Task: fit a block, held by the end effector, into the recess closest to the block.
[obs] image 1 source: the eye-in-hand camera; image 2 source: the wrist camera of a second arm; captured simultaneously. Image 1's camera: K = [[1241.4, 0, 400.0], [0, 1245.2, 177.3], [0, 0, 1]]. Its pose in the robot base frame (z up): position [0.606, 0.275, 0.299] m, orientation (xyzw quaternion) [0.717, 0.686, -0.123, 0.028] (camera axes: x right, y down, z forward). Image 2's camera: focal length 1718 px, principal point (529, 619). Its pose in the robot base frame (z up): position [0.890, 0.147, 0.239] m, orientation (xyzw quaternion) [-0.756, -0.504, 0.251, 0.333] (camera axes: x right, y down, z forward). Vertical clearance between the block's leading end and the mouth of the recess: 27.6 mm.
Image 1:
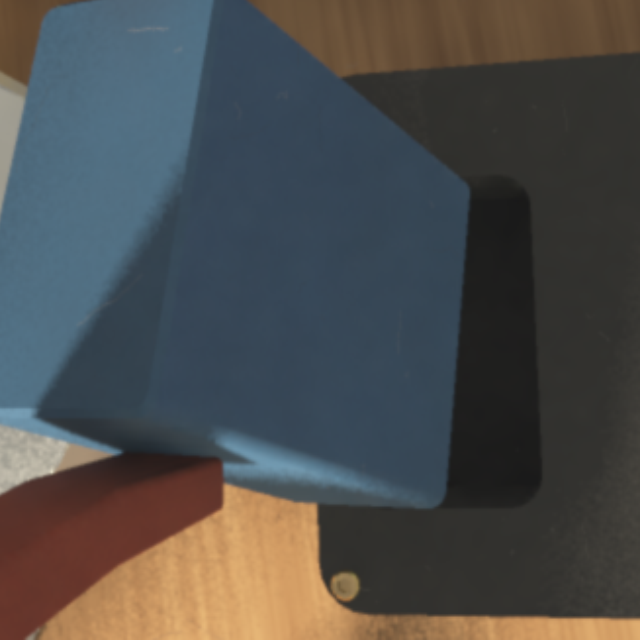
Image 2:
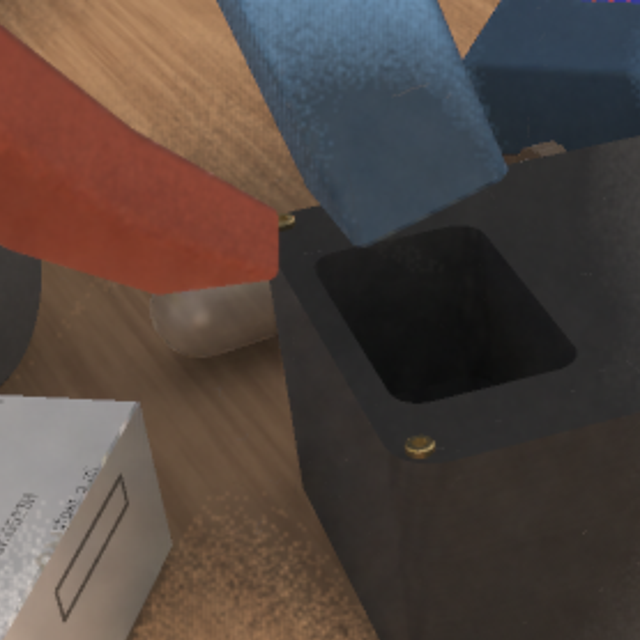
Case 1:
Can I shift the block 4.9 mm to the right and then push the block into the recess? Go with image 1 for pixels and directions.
Not yet. Swing the block's tail end 15° to the right and 14° toward the bottom of the picture, pivoting on its leading end. Roll it 2° anticlockwise, as seen from its tail end. Then make that move, and guide it straight in.
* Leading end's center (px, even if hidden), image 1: (380, 339)
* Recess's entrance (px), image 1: (438, 340)
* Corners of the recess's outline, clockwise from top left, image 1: (340, 183), (529, 172), (543, 508), (348, 509)
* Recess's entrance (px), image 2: (439, 307)
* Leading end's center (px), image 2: (402, 183)
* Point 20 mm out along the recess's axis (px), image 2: (431, 215)
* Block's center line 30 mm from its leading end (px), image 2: (333, 29)
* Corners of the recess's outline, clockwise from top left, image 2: (306, 258), (474, 220), (587, 362), (399, 409)
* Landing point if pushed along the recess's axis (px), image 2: (415, 312)
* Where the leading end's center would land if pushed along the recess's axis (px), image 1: (413, 339)
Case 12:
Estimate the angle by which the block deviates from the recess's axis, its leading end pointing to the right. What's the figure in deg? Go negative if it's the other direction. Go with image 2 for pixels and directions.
19
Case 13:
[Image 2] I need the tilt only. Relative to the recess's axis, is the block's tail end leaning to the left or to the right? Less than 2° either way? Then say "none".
Left
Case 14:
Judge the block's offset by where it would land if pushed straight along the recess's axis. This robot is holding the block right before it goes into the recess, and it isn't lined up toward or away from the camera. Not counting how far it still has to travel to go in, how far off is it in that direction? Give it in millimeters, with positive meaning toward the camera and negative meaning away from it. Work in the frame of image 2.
+1.1 mm
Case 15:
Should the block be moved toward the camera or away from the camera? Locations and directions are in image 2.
away from the camera
